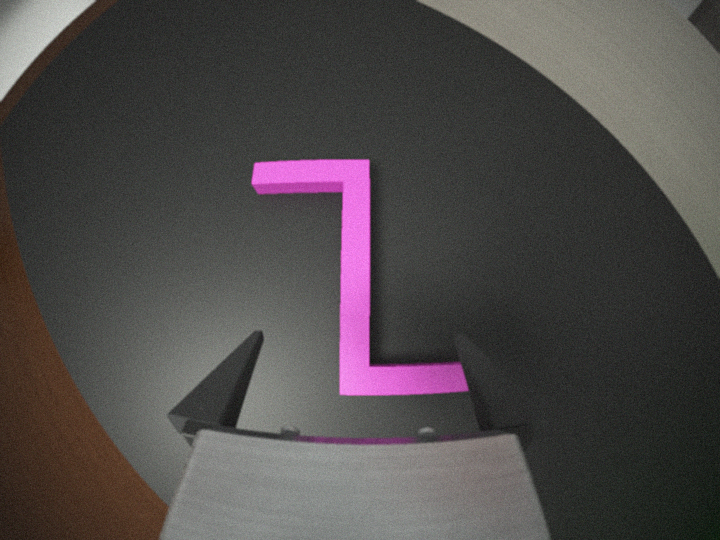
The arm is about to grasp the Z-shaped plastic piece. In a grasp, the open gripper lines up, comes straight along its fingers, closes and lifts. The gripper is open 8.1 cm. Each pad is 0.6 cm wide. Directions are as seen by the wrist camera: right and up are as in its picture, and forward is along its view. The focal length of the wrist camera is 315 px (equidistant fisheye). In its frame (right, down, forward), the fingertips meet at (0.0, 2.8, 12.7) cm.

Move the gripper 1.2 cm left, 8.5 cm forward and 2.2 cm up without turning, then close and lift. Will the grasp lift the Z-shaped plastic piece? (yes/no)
yes

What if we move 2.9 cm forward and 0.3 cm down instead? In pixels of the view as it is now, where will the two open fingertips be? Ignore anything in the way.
(280, 329) and (438, 332)

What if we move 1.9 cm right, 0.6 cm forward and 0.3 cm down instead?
(308, 341) and (489, 340)

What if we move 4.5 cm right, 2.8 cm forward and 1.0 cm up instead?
(368, 305) and (517, 305)

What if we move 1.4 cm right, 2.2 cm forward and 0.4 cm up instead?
(304, 319) and (469, 320)

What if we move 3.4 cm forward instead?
(282, 322) and (436, 324)

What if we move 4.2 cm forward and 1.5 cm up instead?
(285, 293) and (433, 295)

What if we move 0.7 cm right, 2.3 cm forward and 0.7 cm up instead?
(290, 312) and (454, 313)

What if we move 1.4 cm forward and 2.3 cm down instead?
(274, 374) and (444, 377)
